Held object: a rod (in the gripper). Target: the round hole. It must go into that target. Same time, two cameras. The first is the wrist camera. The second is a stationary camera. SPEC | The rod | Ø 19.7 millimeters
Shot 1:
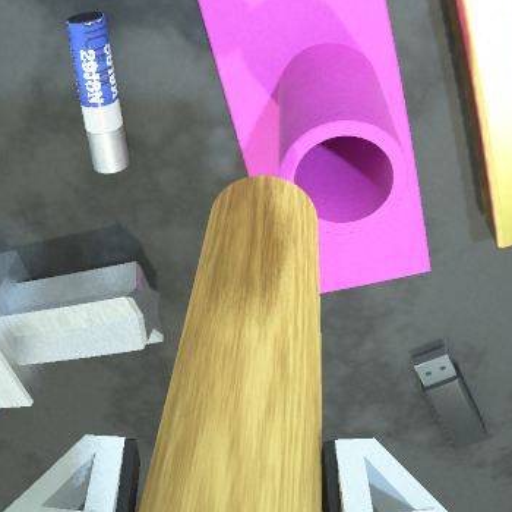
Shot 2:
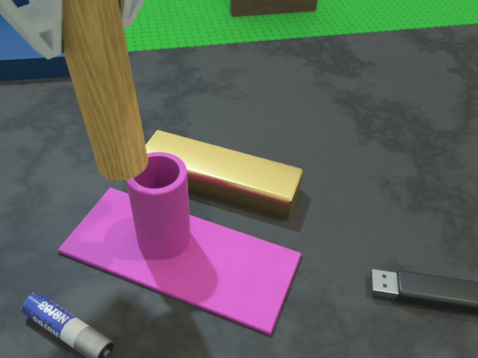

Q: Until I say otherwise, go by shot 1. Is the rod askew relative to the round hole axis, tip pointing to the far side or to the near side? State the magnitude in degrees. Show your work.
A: Tip at [264, 218]
50 mm back along its center line: [241, 425]
If it were straight, that would be at [252, 433]
The difference has a component of 7.6 px to the near side
At about 4.92 px/mm, that's 7.6 / 4.92 = 1.5 mm
Its rear end leans asin(1.5 / 50) = 2° that way, so its tip points to the far side
So: far side, 2 degrees

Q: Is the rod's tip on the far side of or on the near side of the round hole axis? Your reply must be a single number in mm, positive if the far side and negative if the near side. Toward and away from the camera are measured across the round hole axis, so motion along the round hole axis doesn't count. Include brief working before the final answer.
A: Shot 1: tip at [264, 218], round hole at [344, 180]
Shot 2: tip at [123, 165], round hole at [156, 171]
Let g be the gap along the axis, d the offset away from shot 1's camera, and s the offset to the right in shot 1
s ≈ -15.9 mm
In shot 1 it looks 4.5 mm out along the axis: 0.51 g + 0.86 d + 0.09 s = 4.5
In shot 2 it looks 4.0 mm out along the axis: 0.72 g - 0.47 d + 0.51 s = 4.0
Solving: g = 15.4 mm, d = -2.2 mm
So: -2.2

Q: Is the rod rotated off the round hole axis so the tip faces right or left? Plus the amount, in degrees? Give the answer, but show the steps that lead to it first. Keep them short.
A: Tip at [264, 218]
50 mm back along its center line: [241, 425]
If it were straight, that would be at [252, 433]
The difference has a component of 10.2 px left
At about 8.04 px/mm, that's 10.2 / 8.04 = 1.3 mm
Its rear end leans asin(1.3 / 50) = 1° that way, so its tip points right
So: right, 1 degree
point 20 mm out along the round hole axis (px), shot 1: [352, 236]
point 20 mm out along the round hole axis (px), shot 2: [152, 137]
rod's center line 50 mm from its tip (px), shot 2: [97, 55]
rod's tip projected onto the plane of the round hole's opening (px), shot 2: [128, 191]
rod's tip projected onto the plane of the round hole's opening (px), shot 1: [265, 176]

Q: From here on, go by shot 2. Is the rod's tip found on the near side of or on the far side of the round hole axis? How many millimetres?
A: near side, 9.7 mm

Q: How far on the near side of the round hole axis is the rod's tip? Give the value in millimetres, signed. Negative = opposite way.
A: 9.7
